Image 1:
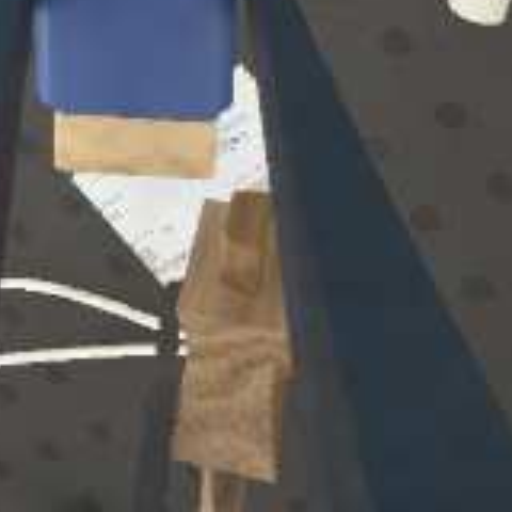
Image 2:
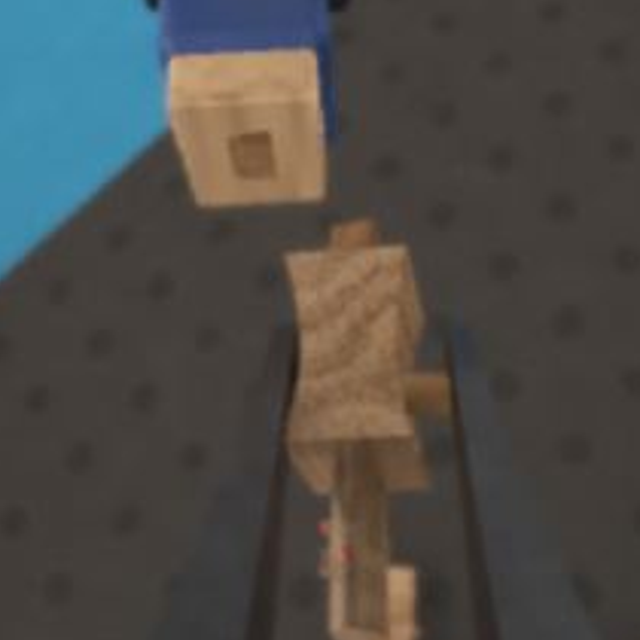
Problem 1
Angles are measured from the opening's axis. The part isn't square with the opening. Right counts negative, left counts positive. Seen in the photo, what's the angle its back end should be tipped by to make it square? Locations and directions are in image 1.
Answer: -3°
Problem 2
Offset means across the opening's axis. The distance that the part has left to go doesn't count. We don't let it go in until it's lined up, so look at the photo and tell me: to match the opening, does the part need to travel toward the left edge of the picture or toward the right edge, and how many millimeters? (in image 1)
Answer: Toward the left edge, 12 mm
